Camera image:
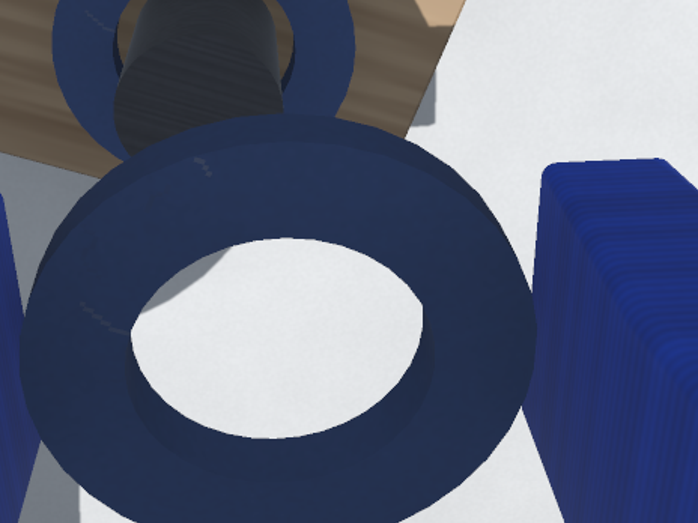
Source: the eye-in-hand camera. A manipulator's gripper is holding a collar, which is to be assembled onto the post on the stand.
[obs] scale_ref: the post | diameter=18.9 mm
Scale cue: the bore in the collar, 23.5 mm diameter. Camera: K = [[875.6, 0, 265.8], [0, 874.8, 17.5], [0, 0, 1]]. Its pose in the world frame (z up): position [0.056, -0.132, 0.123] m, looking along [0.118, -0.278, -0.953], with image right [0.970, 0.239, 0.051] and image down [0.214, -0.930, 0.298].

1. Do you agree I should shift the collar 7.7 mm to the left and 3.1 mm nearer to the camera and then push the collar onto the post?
Yes. It's already straight, so go ahead.

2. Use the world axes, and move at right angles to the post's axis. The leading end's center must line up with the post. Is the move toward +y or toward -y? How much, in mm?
+y, 1.4 mm

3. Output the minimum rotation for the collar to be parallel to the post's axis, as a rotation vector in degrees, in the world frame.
[0, -1, 0]

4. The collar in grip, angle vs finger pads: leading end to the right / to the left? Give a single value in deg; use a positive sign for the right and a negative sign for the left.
-2

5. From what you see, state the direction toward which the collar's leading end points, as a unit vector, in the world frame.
[-0.01, 0.07, -1.00]

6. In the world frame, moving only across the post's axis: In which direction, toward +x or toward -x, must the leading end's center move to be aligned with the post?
-x

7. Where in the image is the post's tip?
[198, 114]

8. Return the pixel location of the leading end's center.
[277, 328]

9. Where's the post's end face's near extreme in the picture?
[198, 35]

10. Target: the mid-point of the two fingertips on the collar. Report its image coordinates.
[277, 309]

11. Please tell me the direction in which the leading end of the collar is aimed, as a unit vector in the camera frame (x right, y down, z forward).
[-0.05, -0.37, 0.93]

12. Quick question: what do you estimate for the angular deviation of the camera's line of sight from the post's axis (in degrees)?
28°

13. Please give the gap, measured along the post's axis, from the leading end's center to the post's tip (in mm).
30.5 mm

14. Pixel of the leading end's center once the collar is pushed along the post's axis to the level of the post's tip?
[267, 140]

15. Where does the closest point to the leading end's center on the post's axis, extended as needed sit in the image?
[181, 295]
